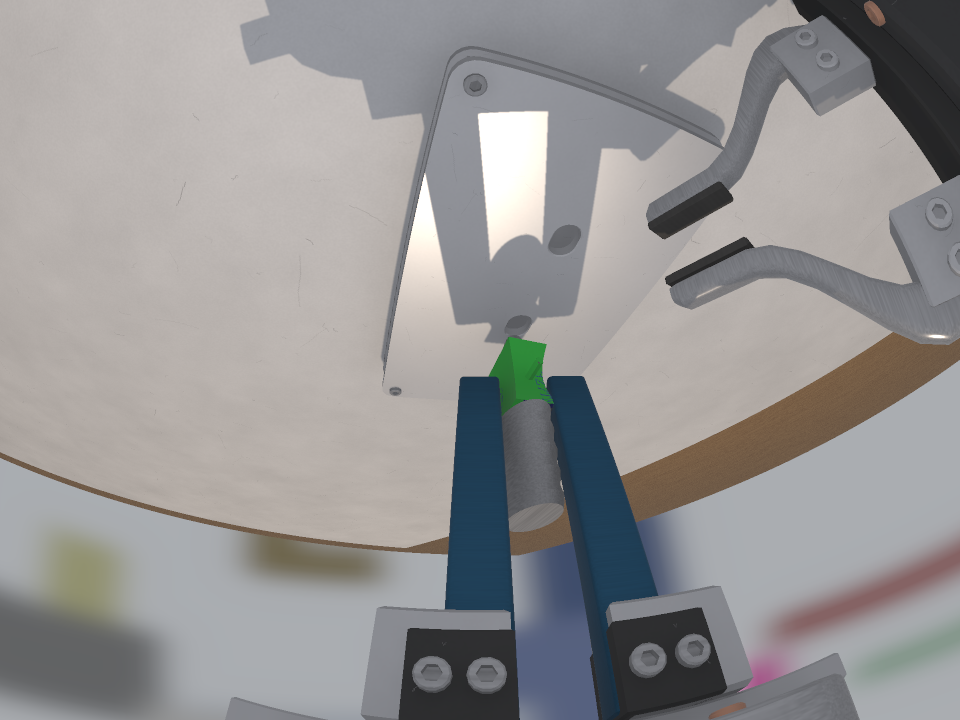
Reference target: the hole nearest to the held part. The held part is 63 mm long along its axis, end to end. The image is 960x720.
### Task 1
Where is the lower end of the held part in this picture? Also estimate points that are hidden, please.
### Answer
x=512, y=341
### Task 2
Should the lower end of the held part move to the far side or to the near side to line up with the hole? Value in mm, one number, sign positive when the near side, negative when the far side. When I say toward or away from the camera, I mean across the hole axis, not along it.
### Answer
5
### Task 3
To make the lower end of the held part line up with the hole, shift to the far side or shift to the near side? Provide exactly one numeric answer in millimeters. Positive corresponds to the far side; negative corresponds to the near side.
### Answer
-5
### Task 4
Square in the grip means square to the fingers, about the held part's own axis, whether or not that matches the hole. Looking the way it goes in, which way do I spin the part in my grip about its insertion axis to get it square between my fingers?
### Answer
Counterclockwise
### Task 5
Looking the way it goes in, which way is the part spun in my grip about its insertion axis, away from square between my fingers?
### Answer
Clockwise
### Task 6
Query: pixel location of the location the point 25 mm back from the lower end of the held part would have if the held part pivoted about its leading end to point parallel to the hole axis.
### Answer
x=522, y=405
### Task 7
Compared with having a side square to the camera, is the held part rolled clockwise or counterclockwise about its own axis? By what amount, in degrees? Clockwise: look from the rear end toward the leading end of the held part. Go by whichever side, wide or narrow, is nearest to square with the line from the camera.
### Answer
25.6° clockwise
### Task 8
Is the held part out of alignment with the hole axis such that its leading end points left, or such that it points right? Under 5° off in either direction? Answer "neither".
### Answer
neither
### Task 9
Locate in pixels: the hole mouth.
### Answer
x=518, y=326
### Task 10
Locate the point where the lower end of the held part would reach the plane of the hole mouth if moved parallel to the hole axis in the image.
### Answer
x=511, y=335
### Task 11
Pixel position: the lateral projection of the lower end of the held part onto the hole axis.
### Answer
x=519, y=332
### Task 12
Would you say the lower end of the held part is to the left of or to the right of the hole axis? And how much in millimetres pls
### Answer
3 mm left
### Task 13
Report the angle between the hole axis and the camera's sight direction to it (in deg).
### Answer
52.8
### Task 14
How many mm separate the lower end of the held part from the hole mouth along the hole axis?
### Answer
3 mm
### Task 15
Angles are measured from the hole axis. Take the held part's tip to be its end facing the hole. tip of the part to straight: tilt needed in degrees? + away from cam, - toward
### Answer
-7.4°
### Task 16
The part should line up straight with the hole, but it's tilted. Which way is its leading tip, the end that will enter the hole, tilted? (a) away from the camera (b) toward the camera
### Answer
a
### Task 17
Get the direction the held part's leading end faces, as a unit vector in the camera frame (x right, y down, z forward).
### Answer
[-0.04, -0.76, 0.65]
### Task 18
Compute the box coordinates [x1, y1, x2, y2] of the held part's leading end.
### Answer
[504, 334, 520, 348]
